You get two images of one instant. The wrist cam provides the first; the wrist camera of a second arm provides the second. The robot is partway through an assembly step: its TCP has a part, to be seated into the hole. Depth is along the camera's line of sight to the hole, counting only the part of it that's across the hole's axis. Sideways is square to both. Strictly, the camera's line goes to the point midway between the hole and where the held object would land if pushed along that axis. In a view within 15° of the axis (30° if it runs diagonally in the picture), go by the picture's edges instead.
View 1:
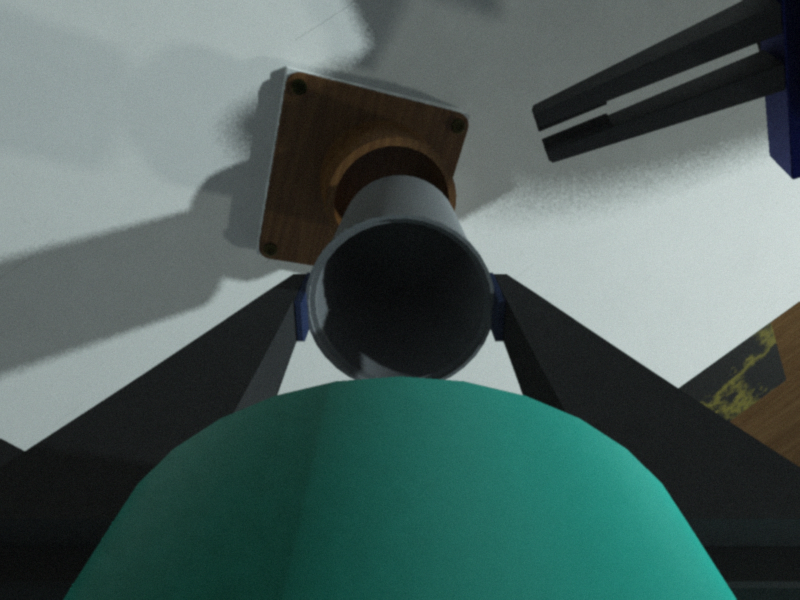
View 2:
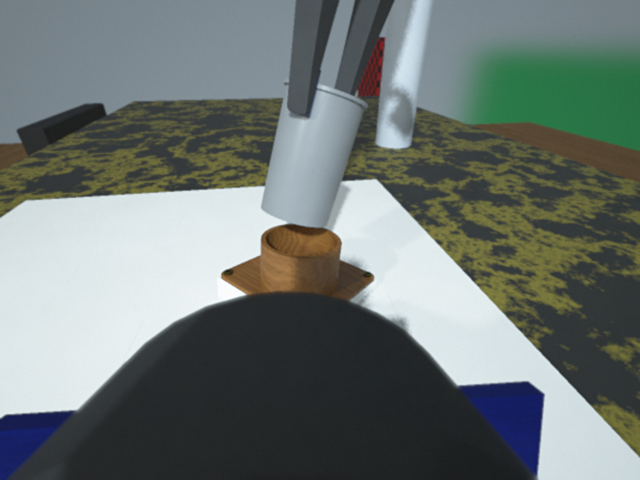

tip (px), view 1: [399, 233]
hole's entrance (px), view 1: [392, 204]
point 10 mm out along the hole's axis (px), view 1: [397, 212]
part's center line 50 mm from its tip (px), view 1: [399, 275]
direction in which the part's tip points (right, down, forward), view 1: [0.00, -0.37, 0.93]
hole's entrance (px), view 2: [301, 239]
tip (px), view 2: [294, 214]
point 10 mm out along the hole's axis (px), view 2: [302, 225]
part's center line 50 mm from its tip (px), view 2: [314, 138]
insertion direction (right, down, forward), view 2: [-0.08, 0.90, 0.43]
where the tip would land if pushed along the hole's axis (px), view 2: [293, 236]
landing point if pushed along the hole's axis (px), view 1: [392, 218]

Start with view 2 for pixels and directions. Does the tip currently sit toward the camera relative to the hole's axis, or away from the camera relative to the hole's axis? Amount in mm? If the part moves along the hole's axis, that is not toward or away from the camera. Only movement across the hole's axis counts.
away, 2.7 mm

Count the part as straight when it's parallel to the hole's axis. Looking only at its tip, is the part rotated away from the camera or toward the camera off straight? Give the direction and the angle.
Toward the camera, 7°

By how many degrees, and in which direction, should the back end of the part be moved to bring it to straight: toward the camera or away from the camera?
7°, toward the camera
